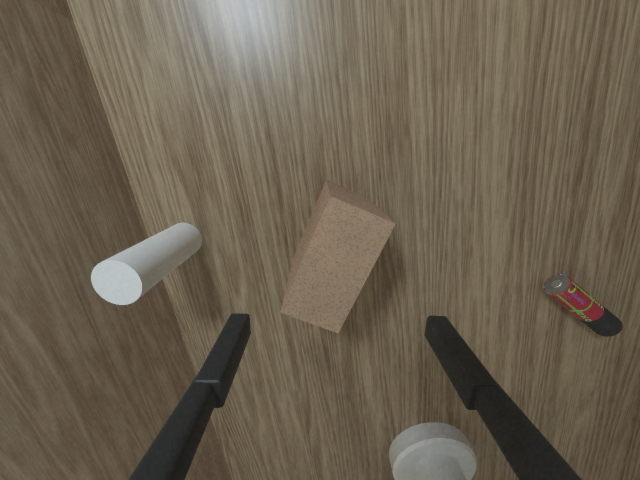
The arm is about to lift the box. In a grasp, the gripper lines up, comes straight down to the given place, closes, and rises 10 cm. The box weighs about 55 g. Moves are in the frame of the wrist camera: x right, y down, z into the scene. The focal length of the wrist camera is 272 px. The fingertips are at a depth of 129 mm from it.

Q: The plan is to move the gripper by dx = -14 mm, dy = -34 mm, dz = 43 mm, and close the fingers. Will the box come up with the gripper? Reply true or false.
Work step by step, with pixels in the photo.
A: Open fingertips: [246, 249] and [377, 251]
Their height above the table: 57 mm
Way in: clear.
The fingers overlap it by 26 mm from their tips.
Width at the pads: 41 mm
Once gripped, the pads press on it about 10° from head-on.
Weight: about 55 g
Center of mass: [331, 245], 2 mm horizontally from the middle of where it's gripped
The pads can hold that.
Answer: true
